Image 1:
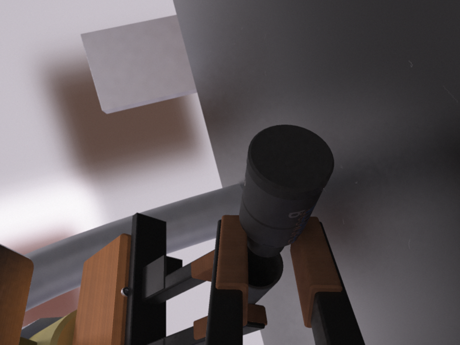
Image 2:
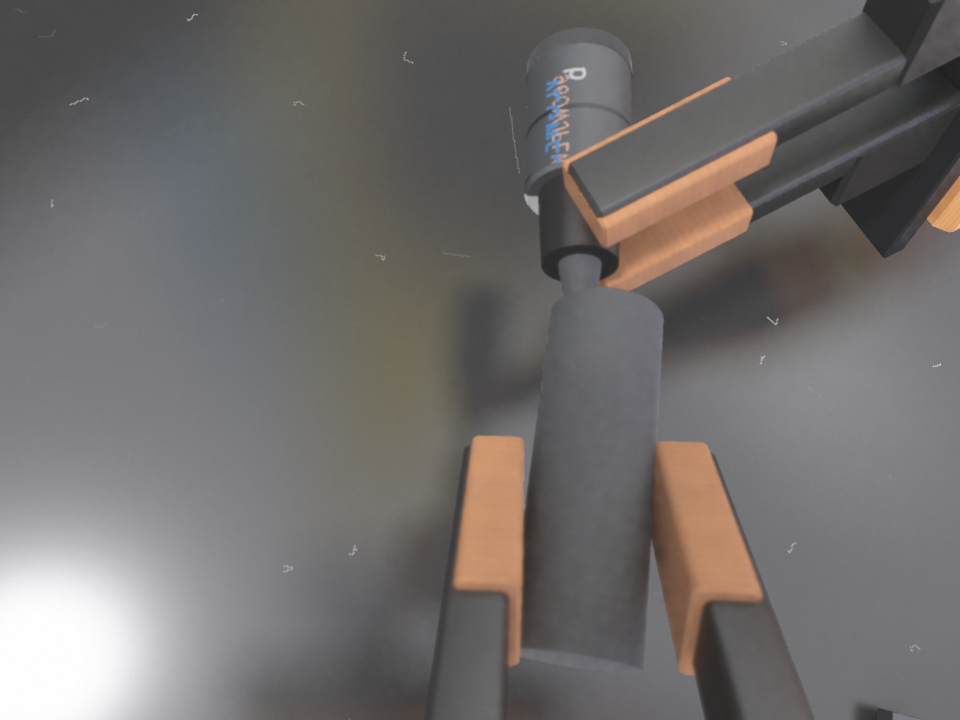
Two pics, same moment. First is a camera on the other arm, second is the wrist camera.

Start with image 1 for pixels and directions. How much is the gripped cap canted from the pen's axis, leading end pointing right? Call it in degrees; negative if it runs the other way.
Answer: +6
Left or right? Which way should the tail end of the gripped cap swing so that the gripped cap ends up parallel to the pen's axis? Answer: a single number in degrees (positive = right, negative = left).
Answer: +6
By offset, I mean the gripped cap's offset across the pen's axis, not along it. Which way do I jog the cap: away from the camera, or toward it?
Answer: away
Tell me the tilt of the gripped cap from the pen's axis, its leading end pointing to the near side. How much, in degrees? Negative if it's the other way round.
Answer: +4
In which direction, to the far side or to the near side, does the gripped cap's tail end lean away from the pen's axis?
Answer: Far side
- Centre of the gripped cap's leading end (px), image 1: [258, 263]
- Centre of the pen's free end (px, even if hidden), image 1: [261, 250]
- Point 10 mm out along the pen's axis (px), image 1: [258, 261]
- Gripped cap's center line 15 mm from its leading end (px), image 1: [250, 274]
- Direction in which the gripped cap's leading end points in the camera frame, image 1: [0.14, -0.49, -0.86]
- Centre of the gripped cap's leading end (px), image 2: [606, 316]
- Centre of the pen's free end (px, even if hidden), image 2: [580, 313]
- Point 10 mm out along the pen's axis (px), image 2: [580, 370]
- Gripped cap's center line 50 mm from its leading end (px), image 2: [575, 642]
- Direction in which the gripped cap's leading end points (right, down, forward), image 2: [0.15, -0.89, 0.43]
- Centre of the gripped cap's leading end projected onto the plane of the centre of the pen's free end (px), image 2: [606, 309]
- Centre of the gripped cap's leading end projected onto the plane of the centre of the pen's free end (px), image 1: [258, 261]
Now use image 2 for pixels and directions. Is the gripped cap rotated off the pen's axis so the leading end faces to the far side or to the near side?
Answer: Far side
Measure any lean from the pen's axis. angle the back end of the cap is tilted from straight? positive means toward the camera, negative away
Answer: +5°
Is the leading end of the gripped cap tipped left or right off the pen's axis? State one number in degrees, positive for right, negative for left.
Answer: +6
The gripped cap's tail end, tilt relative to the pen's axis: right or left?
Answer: Left
